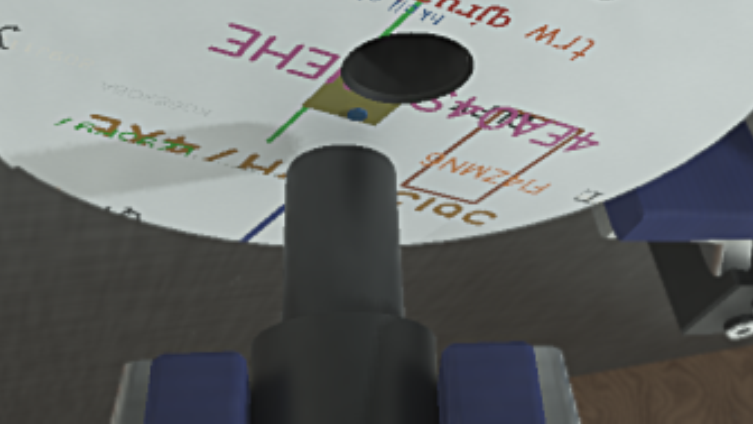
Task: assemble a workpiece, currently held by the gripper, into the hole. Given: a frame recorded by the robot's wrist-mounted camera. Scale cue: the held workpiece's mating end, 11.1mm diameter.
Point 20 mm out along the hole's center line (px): (423,287)
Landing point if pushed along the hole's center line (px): (340,133)
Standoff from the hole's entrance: 3.9 mm
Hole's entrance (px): (407,69)
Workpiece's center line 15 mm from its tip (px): (343,329)
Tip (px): (340,169)

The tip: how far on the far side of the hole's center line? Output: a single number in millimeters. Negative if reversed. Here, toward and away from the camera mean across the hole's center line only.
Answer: 11.8

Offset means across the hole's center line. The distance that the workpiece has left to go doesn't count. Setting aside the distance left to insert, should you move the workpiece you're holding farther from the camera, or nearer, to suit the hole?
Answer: Nearer
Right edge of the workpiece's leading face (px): (393,167)
